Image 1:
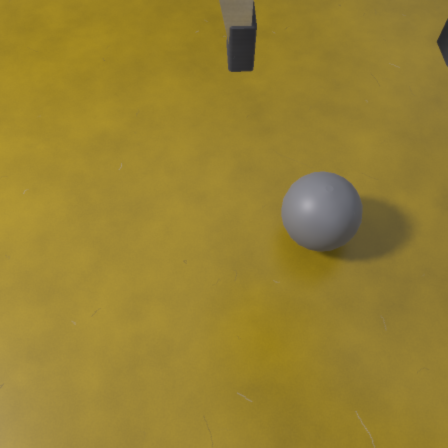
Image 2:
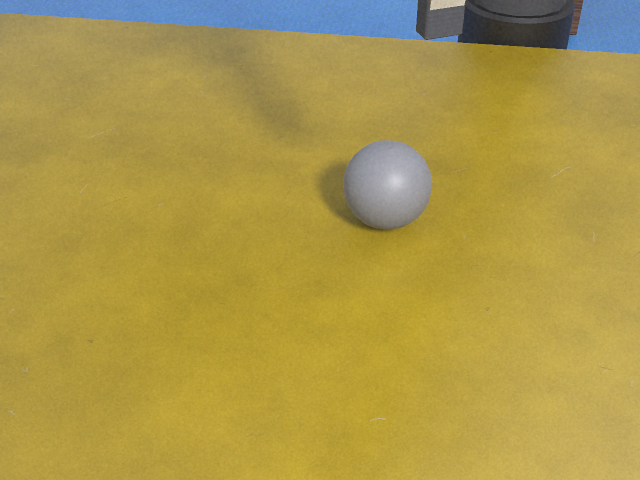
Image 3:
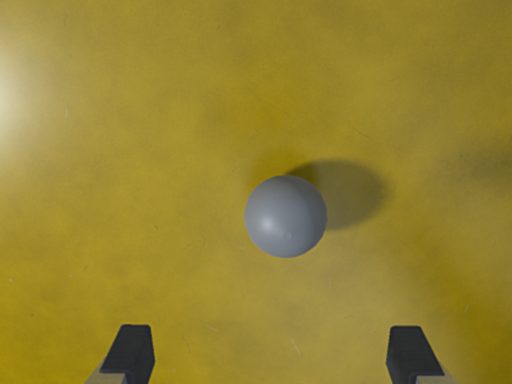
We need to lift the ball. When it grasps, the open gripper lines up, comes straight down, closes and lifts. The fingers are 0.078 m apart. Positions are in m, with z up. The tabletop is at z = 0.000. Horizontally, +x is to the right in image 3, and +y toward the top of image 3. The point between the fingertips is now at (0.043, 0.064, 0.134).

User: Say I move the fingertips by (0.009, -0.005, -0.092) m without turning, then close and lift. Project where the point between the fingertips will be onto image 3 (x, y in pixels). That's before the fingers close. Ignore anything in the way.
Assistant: (285, 231)

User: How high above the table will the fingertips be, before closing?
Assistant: 0.042 m

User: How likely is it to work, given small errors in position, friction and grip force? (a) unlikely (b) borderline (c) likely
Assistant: a

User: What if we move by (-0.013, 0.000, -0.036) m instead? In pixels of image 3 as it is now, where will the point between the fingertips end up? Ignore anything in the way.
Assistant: (237, 282)

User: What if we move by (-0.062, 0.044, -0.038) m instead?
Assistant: (109, 180)
